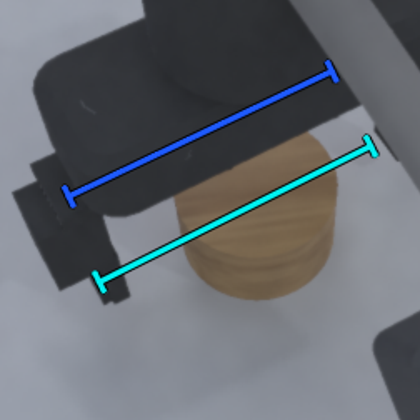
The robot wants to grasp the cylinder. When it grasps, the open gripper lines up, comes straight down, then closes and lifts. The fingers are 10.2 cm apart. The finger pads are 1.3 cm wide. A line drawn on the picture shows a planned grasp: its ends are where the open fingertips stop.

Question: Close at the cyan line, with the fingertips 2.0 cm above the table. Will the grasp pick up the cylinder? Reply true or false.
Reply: true
